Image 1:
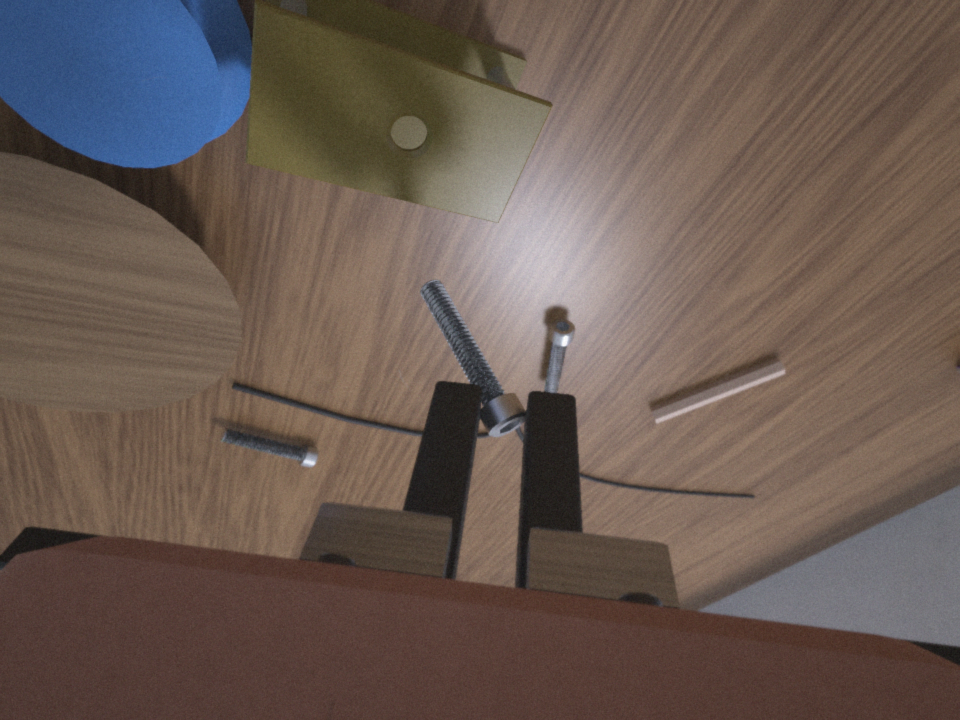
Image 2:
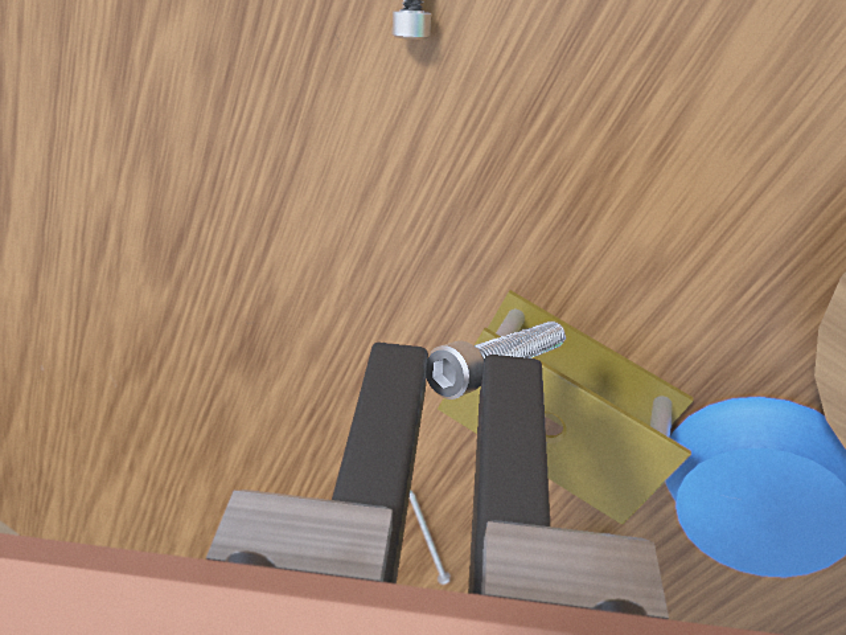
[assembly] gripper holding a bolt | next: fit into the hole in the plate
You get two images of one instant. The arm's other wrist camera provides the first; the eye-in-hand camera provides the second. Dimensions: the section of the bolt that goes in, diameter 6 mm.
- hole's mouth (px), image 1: (409, 136)
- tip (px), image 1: (430, 287)
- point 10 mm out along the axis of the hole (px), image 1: (413, 160)
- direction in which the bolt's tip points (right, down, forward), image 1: [-0.45, -0.80, 0.40]
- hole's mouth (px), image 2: (547, 427)
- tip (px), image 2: (553, 334)
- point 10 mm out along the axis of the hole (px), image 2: (538, 451)
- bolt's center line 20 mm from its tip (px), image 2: (505, 351)
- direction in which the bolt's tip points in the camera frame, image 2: [0.62, -0.14, 0.77]
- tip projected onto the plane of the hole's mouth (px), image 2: (562, 314)
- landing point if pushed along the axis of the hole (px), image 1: (426, 260)
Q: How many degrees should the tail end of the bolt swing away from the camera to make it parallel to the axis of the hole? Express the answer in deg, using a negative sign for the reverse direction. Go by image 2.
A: 9
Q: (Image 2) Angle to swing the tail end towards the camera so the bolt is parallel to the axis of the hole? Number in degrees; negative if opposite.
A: -9
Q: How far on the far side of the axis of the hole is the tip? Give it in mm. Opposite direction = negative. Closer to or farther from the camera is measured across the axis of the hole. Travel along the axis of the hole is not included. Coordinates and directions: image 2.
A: -32
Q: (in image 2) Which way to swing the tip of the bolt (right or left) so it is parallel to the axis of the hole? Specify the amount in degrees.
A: 20° left
